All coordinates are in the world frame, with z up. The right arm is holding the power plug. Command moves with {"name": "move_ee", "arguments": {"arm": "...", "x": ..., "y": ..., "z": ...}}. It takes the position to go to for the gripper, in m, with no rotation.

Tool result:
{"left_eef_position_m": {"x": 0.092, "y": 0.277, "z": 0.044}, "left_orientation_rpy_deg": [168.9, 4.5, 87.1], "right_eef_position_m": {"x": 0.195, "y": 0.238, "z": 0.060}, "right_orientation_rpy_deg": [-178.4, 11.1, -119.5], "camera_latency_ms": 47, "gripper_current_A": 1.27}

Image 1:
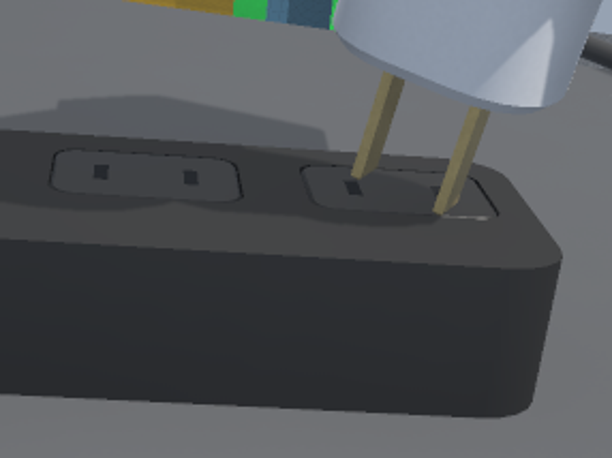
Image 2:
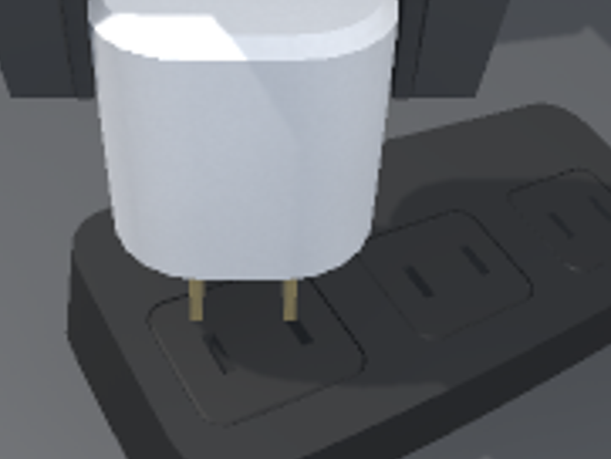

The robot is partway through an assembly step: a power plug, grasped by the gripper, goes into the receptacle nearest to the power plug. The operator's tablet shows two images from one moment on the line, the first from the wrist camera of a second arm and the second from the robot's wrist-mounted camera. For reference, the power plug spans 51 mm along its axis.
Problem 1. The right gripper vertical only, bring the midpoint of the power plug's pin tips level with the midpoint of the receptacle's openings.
{"name": "move_ee", "arguments": {"arm": "right", "x": 0.195, "y": 0.238, "z": 0.058}}
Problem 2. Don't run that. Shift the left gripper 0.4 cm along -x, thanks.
{"name": "move_ee", "arguments": {"arm": "left", "x": 0.088, "y": 0.277, "z": 0.044}}
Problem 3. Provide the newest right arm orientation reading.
[-178.4, 11.1, -119.5]
